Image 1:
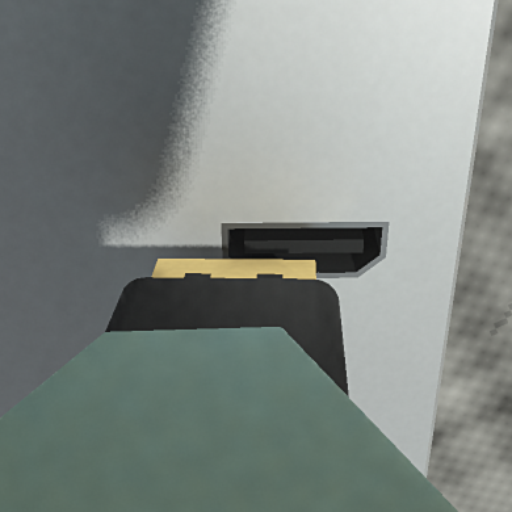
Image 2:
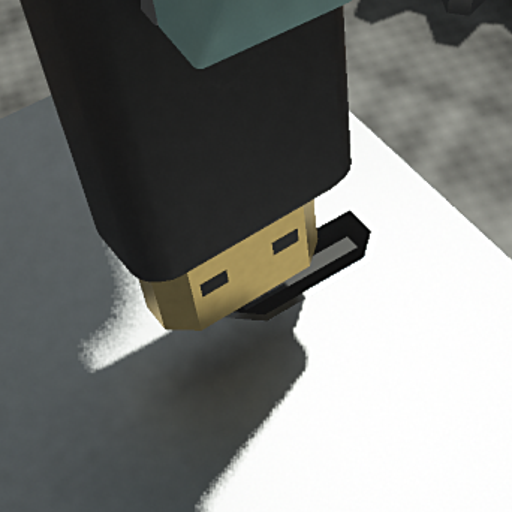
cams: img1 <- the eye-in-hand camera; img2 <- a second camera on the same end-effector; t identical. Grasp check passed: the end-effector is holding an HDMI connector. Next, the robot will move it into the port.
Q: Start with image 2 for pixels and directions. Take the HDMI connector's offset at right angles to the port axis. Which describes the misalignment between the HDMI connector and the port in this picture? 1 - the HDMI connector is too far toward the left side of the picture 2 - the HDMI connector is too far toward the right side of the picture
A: 1
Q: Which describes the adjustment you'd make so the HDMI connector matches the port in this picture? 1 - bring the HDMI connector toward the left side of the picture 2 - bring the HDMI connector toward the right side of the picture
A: 2
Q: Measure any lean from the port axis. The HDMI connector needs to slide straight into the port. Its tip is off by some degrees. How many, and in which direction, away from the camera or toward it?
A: 4 degrees, toward the camera.
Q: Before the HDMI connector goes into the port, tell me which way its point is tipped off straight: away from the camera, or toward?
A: Toward
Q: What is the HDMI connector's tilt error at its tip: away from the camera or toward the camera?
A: The tip is off by 4° toward the camera.
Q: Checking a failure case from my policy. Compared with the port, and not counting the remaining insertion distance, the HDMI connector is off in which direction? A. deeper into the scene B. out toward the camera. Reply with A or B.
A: B
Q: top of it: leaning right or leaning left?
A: left
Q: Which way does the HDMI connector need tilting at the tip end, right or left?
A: Left
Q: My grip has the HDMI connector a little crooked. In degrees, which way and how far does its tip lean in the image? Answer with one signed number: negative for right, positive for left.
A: -6°
